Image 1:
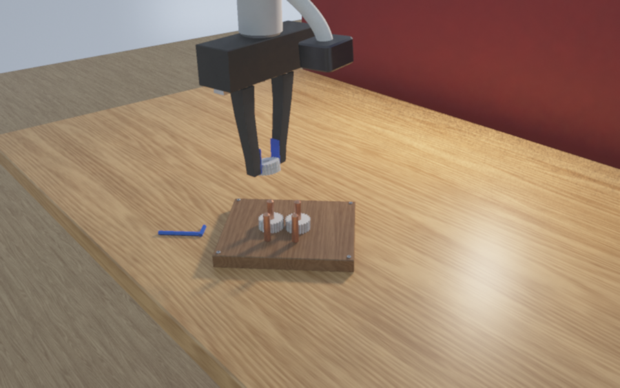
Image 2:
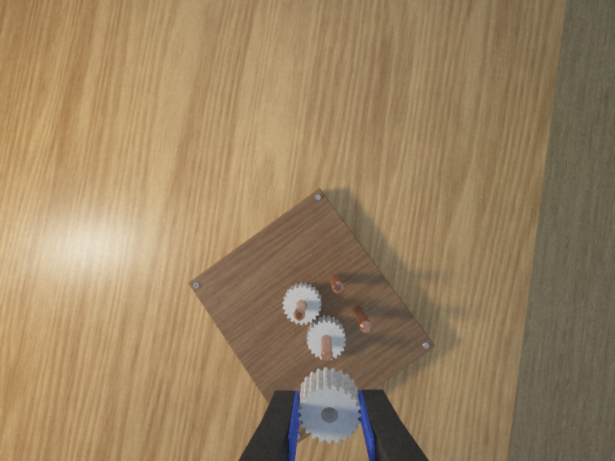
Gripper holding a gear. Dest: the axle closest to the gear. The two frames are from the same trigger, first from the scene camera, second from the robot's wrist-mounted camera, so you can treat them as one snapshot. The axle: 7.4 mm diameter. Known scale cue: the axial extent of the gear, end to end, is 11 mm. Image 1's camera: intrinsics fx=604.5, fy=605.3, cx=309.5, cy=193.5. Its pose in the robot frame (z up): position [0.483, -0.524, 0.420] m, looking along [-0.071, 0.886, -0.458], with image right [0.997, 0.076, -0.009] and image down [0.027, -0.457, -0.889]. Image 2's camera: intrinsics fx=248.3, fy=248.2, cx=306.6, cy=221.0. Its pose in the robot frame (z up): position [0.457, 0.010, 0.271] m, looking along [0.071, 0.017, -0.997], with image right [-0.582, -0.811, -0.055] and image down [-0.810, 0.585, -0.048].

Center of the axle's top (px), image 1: [270, 200]

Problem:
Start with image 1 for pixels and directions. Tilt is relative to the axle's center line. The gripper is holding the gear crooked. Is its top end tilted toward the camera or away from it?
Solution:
away

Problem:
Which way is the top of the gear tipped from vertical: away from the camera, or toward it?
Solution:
away

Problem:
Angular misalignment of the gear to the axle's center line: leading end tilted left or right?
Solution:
Right
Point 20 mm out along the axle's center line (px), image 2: [328, 374]
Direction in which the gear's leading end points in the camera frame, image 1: [0.14, 0.93, 0.35]
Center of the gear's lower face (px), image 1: [268, 171]
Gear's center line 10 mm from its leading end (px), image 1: [266, 162]
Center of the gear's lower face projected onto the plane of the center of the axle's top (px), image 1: [269, 199]
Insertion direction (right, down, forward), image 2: [0.06, 0.05, 1.00]
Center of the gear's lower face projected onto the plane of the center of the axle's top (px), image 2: [327, 358]
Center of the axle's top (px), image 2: [327, 356]
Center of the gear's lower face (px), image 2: [328, 393]
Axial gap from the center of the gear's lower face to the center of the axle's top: 33.9 mm
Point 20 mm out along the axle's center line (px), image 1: [269, 183]

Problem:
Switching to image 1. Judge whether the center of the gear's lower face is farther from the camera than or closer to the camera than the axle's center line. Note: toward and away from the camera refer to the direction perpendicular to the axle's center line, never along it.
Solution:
Farther

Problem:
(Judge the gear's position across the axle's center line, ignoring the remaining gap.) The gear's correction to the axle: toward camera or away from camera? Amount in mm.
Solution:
Toward camera, 0.9 mm.
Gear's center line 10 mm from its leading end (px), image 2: [329, 412]
